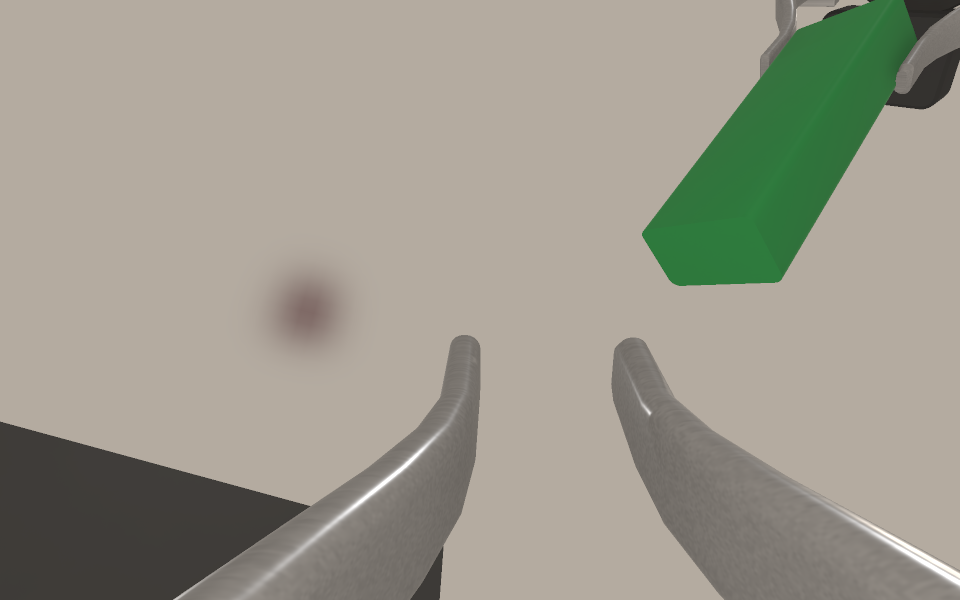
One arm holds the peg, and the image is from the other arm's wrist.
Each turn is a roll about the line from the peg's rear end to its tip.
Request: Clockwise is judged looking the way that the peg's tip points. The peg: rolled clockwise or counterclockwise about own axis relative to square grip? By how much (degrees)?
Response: 24 deg clockwise

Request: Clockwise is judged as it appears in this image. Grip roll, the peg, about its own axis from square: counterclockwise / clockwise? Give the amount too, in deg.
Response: 24 deg counterclockwise

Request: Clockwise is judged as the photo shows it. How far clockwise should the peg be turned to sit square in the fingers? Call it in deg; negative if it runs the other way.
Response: 24
